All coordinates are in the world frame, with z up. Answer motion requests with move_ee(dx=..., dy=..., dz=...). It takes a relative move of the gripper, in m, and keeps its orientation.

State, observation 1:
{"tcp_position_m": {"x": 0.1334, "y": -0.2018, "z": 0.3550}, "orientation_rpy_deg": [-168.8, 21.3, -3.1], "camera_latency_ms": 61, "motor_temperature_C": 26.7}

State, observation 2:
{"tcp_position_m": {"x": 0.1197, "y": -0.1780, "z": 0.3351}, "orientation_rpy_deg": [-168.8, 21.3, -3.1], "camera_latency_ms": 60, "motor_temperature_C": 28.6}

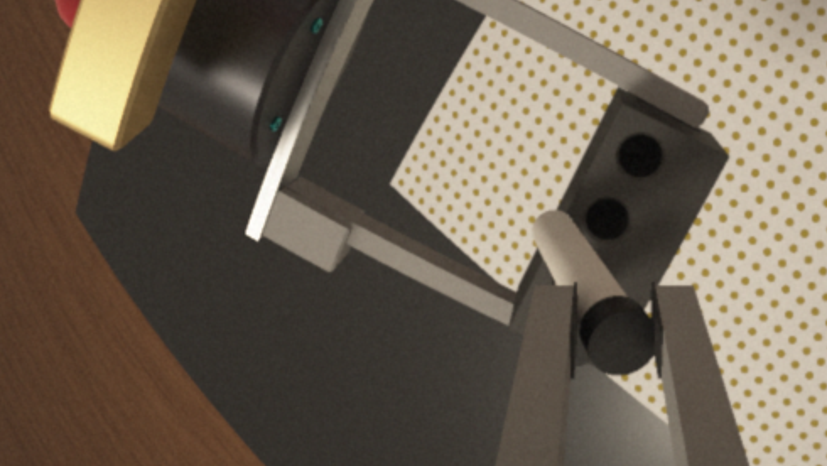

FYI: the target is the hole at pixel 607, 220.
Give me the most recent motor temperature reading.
28.6 C

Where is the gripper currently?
{"x": 0.1197, "y": -0.1780, "z": 0.3351}

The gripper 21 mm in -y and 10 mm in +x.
move_ee(dx=0.0100, dy=-0.0210, dz=0.0000)
